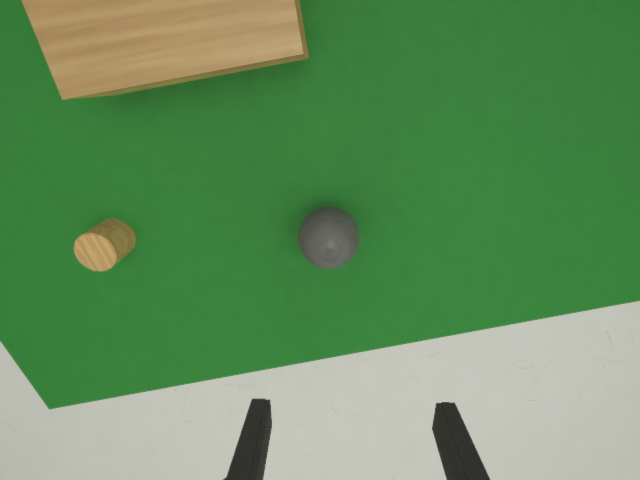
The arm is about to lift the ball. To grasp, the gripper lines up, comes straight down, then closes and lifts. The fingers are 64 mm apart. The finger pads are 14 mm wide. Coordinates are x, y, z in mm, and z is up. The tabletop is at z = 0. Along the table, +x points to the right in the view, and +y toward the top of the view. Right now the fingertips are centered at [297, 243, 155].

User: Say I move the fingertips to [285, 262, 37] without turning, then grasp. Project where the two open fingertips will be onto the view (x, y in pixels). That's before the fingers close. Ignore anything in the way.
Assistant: [278, 246] and [375, 247]

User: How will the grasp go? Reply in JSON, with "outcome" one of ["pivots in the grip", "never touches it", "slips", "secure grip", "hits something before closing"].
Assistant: {"outcome": "slips"}

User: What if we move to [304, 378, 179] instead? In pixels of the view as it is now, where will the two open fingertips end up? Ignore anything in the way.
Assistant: [258, 6] and [588, 5]

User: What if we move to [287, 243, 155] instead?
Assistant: [246, 411] and [408, 414]

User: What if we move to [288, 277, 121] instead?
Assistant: [259, 293] and [404, 295]

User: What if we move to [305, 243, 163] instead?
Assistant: [289, 431] and [461, 434]

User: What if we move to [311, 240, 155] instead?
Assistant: [306, 419] and [468, 422]

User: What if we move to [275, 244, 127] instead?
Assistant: [233, 361] and [371, 363]

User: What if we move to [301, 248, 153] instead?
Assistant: [281, 400] and [443, 403]

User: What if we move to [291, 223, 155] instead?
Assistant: [259, 448] and [412, 451]
